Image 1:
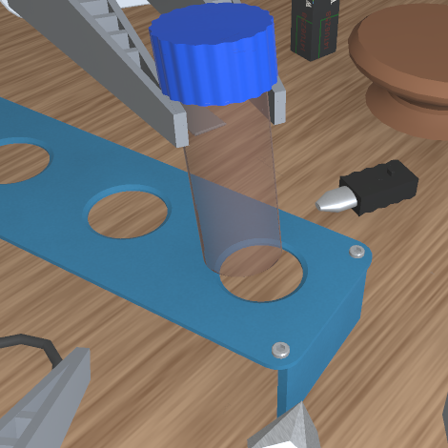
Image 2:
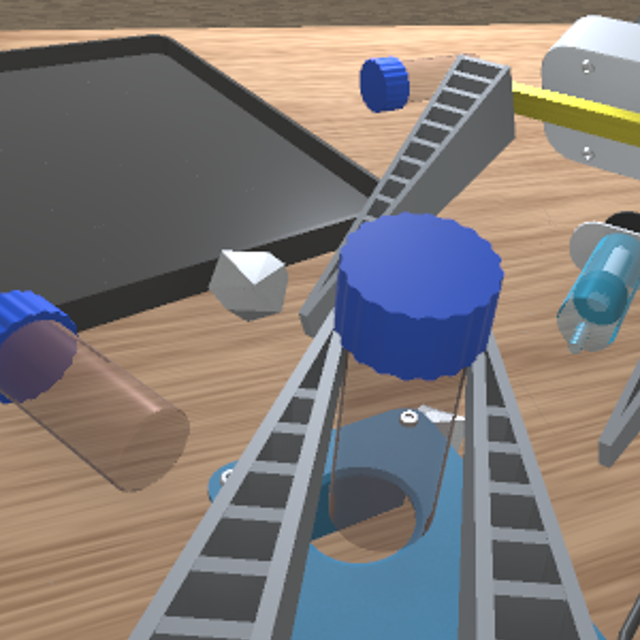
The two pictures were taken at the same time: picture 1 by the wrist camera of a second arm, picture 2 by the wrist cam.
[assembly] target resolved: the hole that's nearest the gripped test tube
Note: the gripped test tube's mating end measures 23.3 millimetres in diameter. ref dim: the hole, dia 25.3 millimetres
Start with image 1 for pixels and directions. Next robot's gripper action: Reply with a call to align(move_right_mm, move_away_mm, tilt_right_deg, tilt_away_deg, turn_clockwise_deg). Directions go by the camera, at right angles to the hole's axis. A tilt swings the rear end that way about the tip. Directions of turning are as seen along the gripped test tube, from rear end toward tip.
align(5.4, -0.6, 5, -6, 0)
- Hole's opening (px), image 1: (261, 269)
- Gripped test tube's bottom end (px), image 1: (243, 254)
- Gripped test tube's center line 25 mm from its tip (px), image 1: (233, 182)
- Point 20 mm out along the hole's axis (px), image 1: (261, 218)
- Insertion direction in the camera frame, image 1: [-0.07, 0.73, 0.68]
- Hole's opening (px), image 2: (360, 513)
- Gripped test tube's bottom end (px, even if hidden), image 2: (381, 506)
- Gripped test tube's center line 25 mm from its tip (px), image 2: (394, 429)
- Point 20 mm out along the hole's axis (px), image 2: (366, 445)
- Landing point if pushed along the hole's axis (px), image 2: (379, 524)
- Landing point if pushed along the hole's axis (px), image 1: (243, 268)
